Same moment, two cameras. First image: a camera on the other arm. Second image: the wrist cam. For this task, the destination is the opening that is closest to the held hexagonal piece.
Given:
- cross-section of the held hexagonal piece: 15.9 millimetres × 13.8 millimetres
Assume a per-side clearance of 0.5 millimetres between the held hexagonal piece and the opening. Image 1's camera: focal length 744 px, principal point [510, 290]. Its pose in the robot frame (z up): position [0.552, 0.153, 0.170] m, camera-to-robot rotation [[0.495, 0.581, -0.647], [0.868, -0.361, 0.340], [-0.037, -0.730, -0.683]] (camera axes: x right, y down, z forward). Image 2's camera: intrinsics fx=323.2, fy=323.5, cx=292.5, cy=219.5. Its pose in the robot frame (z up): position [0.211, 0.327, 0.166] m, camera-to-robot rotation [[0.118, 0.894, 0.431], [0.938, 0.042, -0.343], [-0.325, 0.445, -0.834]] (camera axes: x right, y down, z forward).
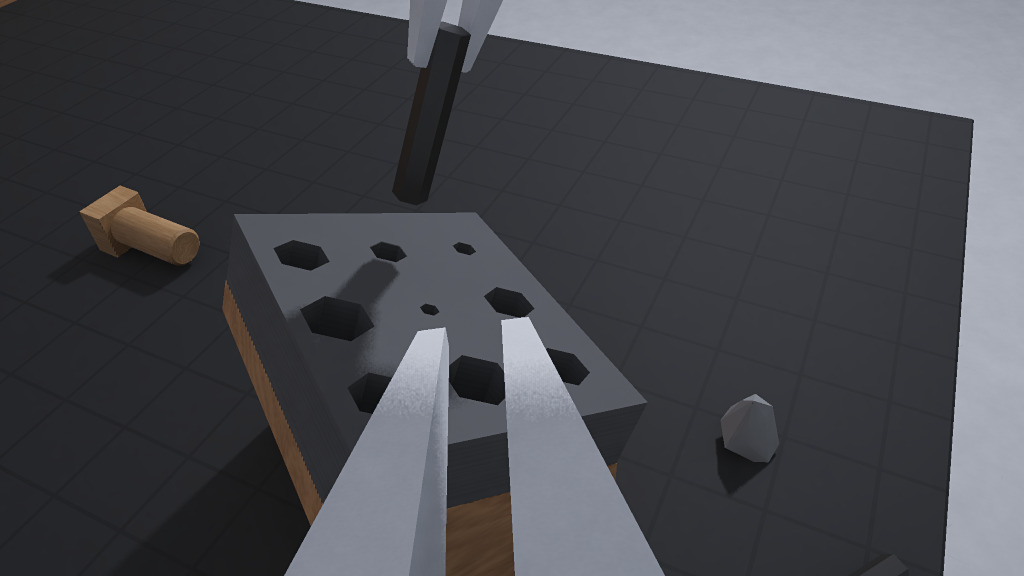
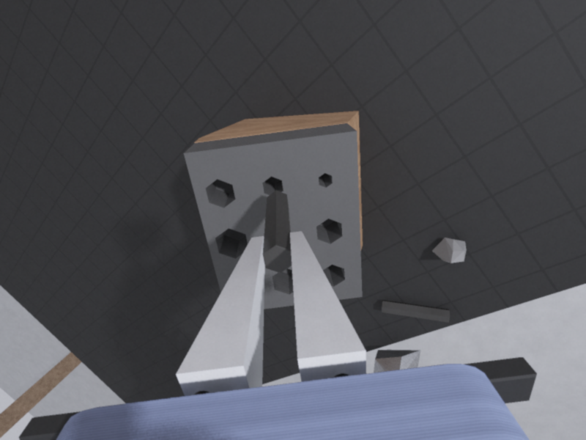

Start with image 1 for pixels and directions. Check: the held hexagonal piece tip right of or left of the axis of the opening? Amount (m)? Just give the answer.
Right, 0.003 m

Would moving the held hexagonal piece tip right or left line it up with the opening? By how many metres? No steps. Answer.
Left, 0.003 m

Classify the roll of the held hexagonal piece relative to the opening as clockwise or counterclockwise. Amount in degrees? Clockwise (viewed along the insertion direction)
0°

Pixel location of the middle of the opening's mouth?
[388, 251]

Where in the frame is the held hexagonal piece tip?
[409, 196]

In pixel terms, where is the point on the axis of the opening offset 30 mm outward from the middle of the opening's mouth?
[402, 194]

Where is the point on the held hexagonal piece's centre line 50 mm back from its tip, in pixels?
[436, 89]

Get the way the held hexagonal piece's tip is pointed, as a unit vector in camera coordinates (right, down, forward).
[-0.29, 0.81, 0.51]

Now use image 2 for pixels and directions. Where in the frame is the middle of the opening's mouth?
[272, 187]

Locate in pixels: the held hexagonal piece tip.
[277, 200]

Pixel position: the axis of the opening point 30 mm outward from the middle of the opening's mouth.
[272, 201]

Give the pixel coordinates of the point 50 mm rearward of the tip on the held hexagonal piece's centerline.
[278, 235]

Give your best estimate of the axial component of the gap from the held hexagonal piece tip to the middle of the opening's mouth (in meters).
0.029 m

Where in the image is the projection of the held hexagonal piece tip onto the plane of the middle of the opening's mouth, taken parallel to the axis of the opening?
[277, 186]

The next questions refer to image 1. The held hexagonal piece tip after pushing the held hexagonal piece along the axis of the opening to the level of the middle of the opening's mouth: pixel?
[395, 251]
